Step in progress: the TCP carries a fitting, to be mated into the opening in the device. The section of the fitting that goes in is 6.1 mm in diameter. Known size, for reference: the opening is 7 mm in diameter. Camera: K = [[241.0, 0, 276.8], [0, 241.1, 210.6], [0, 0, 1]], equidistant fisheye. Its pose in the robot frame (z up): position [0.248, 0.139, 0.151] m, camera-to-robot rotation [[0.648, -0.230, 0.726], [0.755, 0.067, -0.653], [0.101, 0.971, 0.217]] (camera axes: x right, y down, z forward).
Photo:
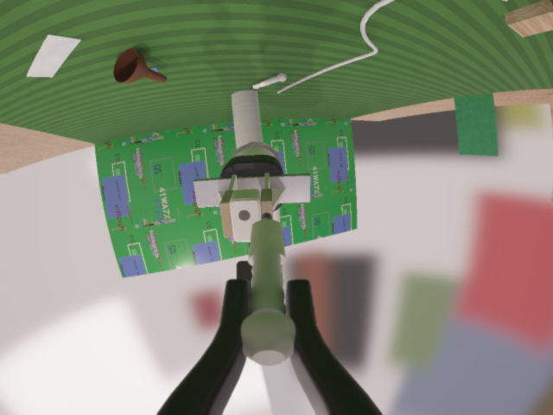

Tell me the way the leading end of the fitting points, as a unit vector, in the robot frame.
[0.73, -0.65, -0.21]
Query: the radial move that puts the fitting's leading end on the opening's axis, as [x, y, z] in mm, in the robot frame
[-8.5, -9.9, 1.4]
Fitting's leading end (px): [266, 217]
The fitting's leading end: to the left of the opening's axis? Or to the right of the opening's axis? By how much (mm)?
12.4 mm right
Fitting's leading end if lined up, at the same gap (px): [243, 222]
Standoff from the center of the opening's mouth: 8.6 mm
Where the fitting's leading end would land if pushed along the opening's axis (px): [266, 210]
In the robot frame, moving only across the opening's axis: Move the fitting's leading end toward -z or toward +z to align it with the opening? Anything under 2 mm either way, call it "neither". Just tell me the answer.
neither
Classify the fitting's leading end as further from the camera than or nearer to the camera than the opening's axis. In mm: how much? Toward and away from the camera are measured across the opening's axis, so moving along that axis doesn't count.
4.2 mm nearer
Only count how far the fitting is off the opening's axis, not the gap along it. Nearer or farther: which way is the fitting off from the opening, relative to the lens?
Nearer
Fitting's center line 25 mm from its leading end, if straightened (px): [266, 242]
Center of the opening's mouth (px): [244, 215]
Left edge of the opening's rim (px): [238, 214]
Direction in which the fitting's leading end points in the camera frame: [-0.04, -0.41, 0.91]
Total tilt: 0 degrees
